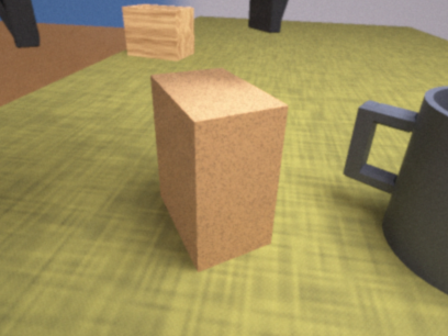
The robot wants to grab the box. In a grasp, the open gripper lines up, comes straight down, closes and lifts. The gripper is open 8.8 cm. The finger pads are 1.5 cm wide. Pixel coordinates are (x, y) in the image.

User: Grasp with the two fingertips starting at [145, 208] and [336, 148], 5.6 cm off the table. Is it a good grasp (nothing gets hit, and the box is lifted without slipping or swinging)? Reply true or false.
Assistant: false
